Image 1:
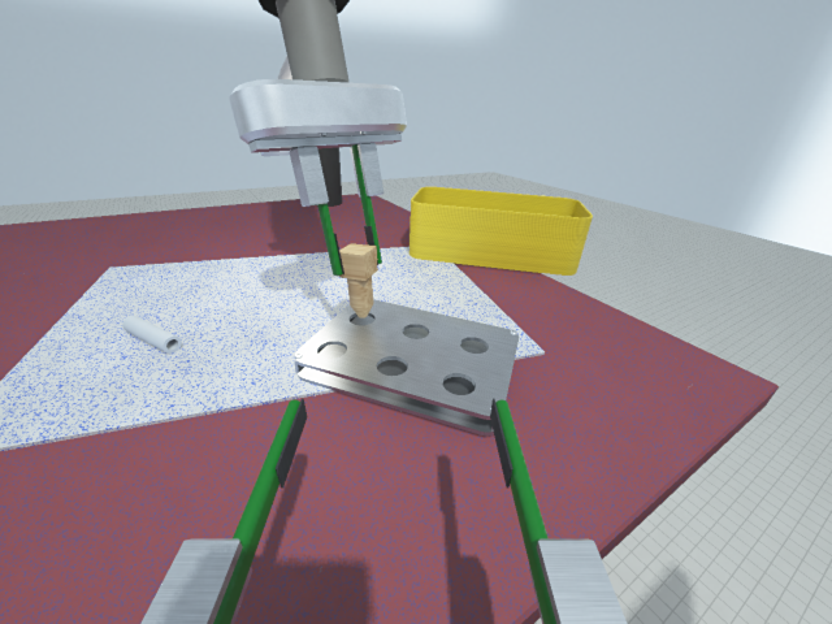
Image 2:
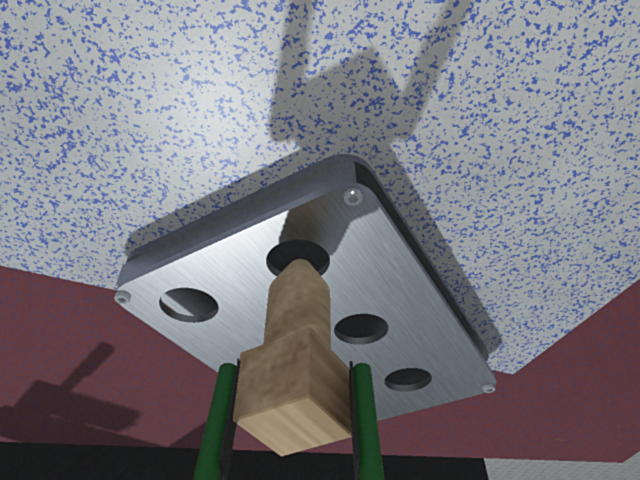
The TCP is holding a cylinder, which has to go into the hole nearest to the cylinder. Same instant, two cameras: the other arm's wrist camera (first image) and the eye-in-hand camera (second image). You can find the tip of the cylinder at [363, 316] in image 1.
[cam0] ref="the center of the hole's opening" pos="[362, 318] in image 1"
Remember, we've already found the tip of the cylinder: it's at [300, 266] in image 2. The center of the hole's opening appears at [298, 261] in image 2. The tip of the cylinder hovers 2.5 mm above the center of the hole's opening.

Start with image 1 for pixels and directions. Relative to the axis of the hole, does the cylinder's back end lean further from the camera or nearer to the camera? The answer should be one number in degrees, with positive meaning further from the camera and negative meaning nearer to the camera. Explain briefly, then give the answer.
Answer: If it were straight, the cylinder would be seen about 59° from end-on
It's seen about 62° from end-on
Its back end leans 62 - 59 = 3° further from the camera, so its leading end points nearer to the camera
Final answer: 3

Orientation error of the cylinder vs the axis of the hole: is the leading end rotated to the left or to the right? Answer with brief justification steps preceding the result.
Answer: Leading end at [363, 316]
50 mm back along its center line: [358, 265]
If it were straight, that would be at [361, 266]
The difference has a component of 3.1 px to the left
At about 1.16 px/mm, that's 3.1 / 1.16 = 2.7 mm
Its back end leans asin(2.7 / 50) = 3° that way, so its leading end points to the right
Final answer: Right

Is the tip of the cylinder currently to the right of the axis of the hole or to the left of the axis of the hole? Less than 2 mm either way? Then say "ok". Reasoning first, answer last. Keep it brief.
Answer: Leading end at [363, 316], hole at [362, 318]
Gap along the axis ≈ 2.5 mm
Pushed straight in, it lands at [363, 318]
Its miss has a component of 0.8 px to the right
Scale that way ≈ 1.07 px/mm
Offset = 0.8 / 1.07 = 0.7 mm
Final answer: ok
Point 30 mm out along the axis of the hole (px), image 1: [361, 290]
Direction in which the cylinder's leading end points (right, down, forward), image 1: [0.02, 0.89, 0.46]
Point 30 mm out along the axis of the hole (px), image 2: [297, 327]
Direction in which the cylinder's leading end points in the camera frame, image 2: [0.00, -0.67, 0.74]
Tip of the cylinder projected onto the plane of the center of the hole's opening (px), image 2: [300, 261]
